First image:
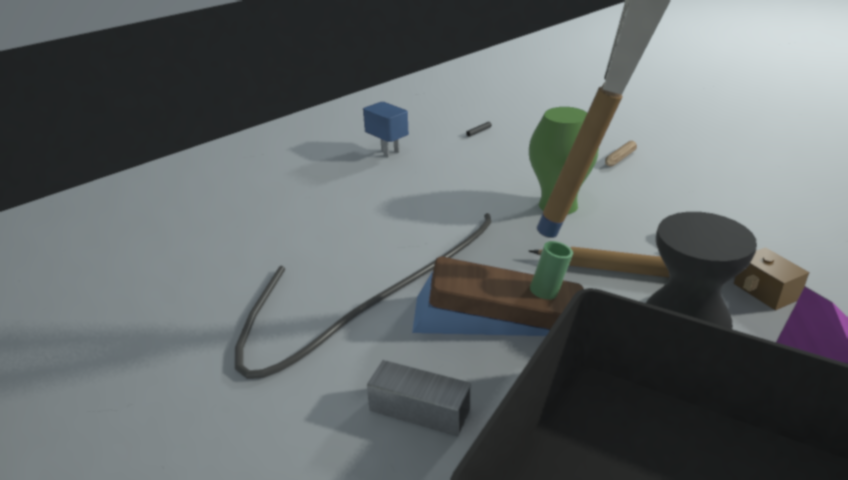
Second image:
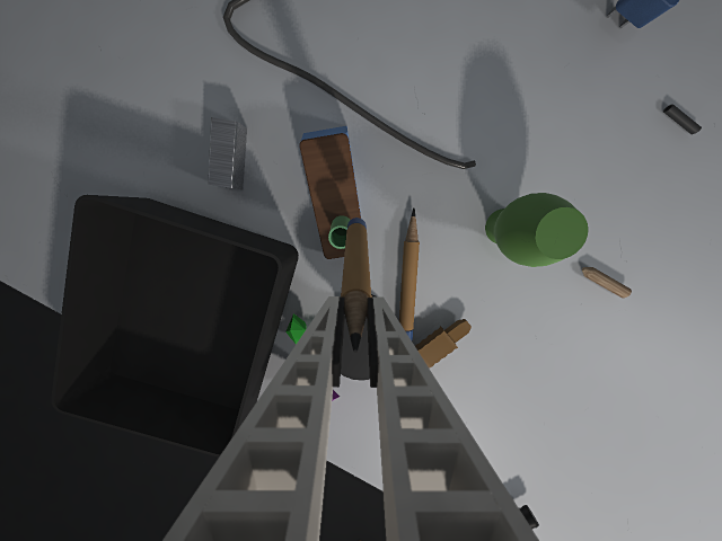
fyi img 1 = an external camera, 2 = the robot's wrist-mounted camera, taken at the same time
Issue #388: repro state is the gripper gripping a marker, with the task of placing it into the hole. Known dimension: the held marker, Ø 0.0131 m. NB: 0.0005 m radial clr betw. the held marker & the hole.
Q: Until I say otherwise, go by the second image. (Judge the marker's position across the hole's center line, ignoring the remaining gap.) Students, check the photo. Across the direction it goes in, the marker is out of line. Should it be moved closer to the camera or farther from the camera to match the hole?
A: Farther
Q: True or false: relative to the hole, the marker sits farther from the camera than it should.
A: False
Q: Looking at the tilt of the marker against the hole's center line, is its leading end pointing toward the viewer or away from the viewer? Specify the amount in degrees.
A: 5° toward
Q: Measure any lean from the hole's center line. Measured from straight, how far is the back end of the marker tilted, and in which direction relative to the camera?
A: 5°, away from the camera
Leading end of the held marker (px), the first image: (546, 232)
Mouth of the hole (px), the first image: (558, 249)
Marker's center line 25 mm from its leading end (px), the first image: (562, 197)
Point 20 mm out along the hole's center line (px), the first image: (568, 220)
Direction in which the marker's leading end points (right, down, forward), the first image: [-0.26, 0.78, 0.56]
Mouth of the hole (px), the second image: (340, 237)
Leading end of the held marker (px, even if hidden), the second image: (356, 226)
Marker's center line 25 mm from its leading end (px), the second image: (356, 240)
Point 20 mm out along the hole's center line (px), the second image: (339, 246)
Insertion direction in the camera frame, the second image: [-0.02, -0.41, 0.91]
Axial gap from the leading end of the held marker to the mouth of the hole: 2.1 mm
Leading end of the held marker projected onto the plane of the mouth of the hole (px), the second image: (356, 225)
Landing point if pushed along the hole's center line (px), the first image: (545, 235)
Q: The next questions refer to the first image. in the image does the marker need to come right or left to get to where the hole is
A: right
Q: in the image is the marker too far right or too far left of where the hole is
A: too far left
